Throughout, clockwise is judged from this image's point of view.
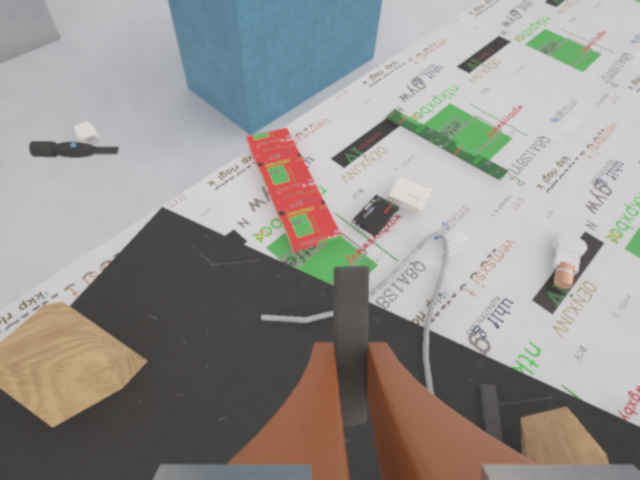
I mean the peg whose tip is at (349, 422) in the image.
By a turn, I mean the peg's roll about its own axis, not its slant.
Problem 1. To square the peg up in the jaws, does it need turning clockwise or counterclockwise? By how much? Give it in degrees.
clockwise, 8°
